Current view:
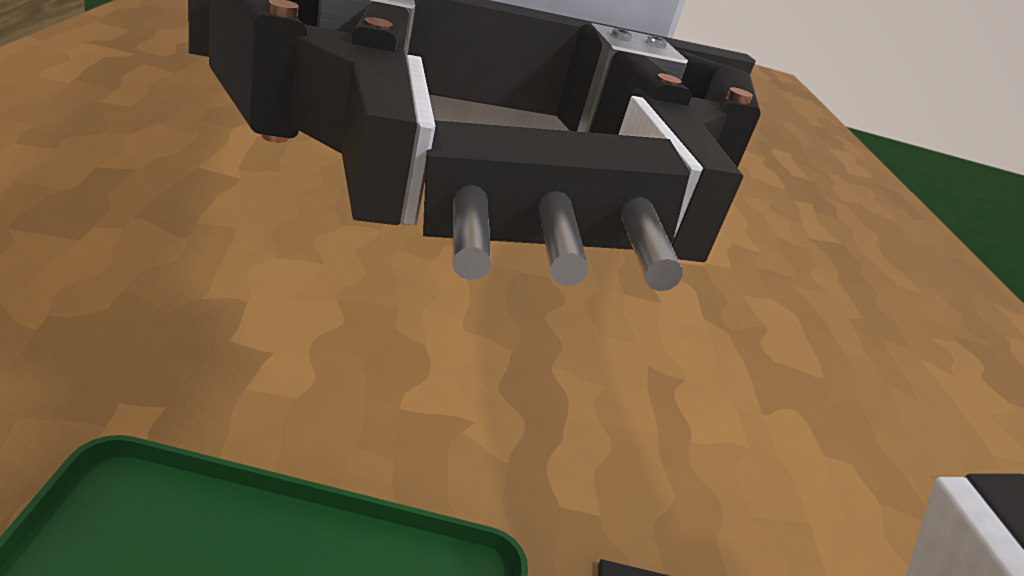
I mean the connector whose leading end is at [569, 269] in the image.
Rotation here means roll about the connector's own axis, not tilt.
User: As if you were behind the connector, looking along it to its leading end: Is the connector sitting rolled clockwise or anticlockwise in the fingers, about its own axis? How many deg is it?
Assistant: Clockwise, 7 degrees
